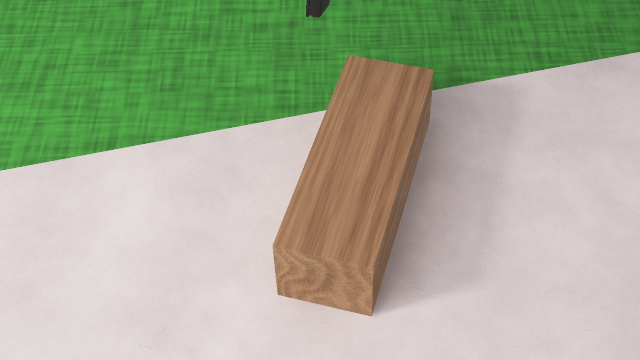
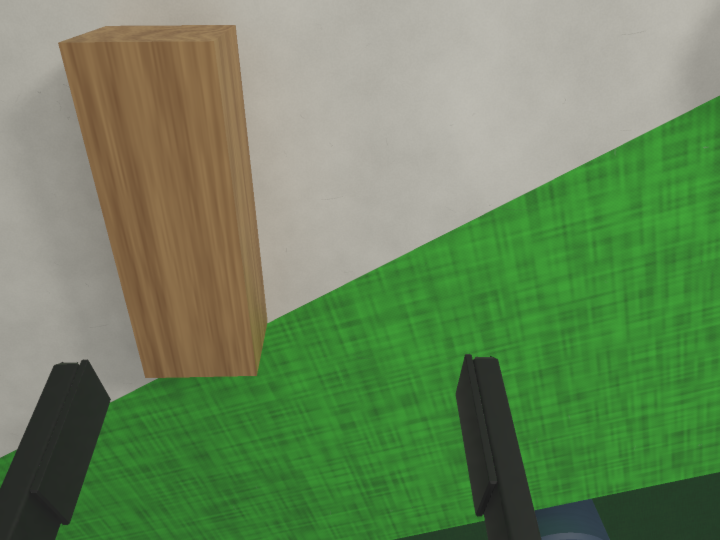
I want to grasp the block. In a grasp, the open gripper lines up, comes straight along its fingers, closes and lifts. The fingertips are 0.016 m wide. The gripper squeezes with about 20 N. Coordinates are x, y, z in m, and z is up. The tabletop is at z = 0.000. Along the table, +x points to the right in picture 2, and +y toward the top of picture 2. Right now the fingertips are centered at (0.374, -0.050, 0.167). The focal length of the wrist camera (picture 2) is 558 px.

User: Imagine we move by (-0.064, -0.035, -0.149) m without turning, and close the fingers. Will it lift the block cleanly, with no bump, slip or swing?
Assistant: Yes.

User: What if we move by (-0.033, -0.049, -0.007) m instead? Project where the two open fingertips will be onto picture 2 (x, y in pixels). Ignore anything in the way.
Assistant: (31, 496) and (322, 490)

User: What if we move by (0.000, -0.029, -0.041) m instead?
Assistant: (170, 362) and (428, 359)

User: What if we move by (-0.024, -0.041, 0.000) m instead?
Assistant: (43, 498) and (354, 492)

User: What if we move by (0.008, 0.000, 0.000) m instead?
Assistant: (138, 378) and (496, 373)
